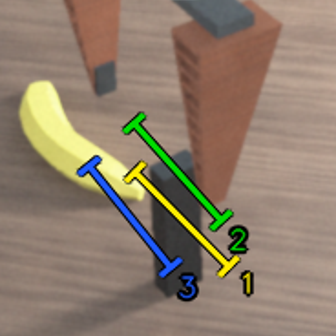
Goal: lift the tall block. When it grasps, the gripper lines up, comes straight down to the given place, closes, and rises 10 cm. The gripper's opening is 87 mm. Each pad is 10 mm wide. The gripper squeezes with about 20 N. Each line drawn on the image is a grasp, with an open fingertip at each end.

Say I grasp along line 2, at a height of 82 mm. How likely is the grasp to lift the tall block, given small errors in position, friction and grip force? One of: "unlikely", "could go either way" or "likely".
likely
